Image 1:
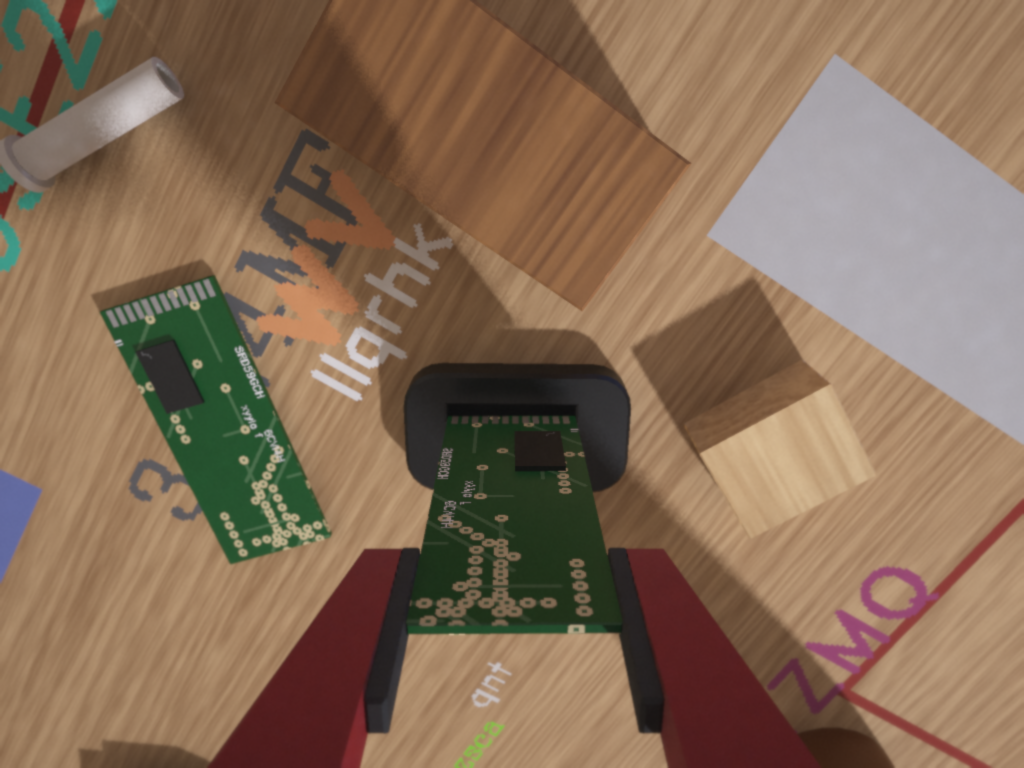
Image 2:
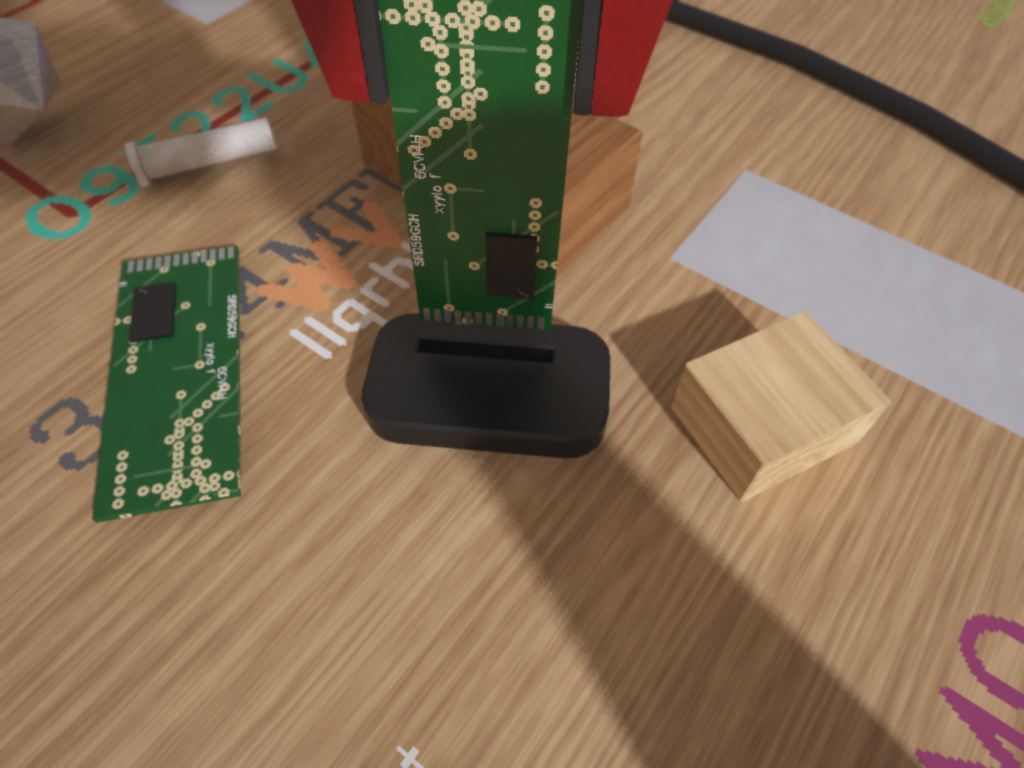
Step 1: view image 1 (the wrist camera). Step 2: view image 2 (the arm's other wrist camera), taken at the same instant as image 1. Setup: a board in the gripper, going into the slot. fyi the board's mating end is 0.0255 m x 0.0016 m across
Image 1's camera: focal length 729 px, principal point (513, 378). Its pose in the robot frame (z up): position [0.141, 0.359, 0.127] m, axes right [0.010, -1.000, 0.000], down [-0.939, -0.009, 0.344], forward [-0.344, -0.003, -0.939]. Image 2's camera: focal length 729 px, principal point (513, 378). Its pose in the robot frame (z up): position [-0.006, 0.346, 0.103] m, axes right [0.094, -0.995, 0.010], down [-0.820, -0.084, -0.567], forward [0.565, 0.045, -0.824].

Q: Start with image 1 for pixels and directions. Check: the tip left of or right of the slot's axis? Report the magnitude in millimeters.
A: right, 0.1 mm
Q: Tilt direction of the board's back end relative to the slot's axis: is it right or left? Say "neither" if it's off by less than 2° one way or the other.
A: neither
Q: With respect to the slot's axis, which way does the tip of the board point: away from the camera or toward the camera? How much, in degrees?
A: away, 1°
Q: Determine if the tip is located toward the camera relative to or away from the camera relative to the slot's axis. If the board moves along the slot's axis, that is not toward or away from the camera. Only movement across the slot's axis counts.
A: toward
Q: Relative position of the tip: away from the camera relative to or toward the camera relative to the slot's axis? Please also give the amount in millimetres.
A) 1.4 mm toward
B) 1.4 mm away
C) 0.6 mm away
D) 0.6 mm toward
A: A
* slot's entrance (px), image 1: (511, 412)
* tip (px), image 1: (511, 419)
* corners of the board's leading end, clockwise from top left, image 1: (448, 416), (575, 415), (574, 422), (448, 423)
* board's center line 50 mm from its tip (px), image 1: (513, 559)
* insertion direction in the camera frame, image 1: [0.00, -0.34, 0.94]
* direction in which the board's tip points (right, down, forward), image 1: [-0.01, -0.33, 0.94]
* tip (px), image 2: (485, 323)
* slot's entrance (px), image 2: (485, 349)
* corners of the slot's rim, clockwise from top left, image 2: (419, 336), (553, 347), (552, 361), (416, 350)
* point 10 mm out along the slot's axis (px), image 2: (483, 317)
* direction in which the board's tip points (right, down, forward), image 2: [-0.02, 0.58, 0.82]
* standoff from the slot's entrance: 6.7 mm
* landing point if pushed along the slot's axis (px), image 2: (486, 343)
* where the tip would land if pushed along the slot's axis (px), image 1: (511, 406)
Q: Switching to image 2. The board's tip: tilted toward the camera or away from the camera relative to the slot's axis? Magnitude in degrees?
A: toward, 1°
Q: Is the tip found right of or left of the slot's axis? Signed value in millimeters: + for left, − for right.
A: -0.3
